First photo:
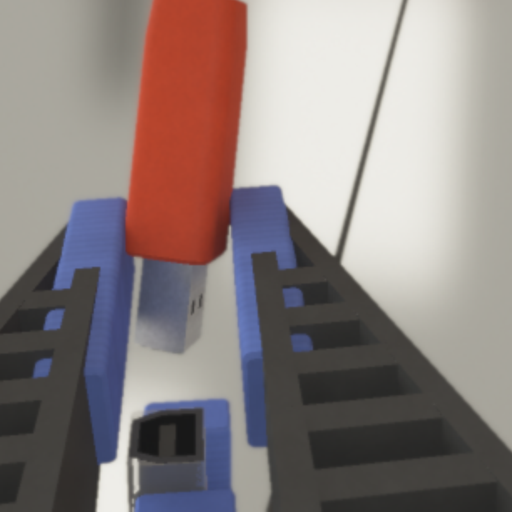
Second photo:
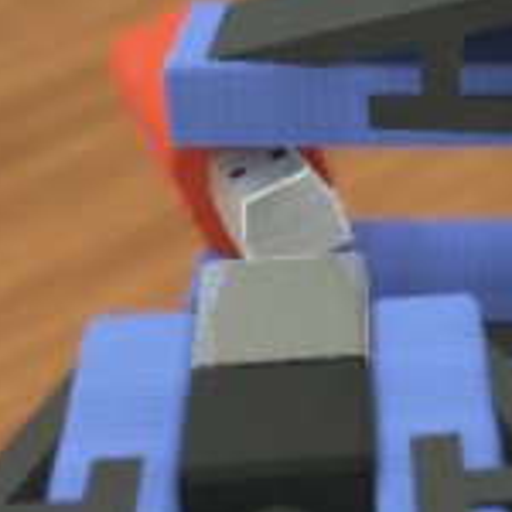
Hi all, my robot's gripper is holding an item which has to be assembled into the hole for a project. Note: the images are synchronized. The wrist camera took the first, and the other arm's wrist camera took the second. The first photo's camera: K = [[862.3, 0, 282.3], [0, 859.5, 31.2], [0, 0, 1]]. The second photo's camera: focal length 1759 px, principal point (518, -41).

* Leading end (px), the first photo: (166, 342)
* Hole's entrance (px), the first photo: (167, 435)
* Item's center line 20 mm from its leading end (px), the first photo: (181, 194)
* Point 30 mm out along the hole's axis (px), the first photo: (161, 238)
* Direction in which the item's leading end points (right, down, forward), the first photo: [-0.10, 0.99, -0.06]
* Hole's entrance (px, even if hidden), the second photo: (288, 321)
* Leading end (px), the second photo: (292, 225)
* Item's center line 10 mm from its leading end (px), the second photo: (261, 184)
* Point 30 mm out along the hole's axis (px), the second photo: (294, 136)
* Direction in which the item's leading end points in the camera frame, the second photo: [0.38, 0.20, -0.90]
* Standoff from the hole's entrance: 14.6 mm
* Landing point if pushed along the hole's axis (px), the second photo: (288, 325)
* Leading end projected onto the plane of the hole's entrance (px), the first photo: (169, 435)
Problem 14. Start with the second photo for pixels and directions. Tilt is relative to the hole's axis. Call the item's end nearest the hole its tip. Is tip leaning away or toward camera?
toward
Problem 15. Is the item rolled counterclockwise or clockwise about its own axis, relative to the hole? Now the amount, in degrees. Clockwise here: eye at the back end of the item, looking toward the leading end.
17.5° clockwise
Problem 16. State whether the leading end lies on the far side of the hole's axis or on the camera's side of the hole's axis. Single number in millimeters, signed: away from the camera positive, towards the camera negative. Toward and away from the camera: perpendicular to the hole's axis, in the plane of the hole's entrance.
0.3
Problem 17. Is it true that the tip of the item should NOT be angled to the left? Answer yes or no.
no
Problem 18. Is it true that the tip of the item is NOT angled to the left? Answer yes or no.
yes
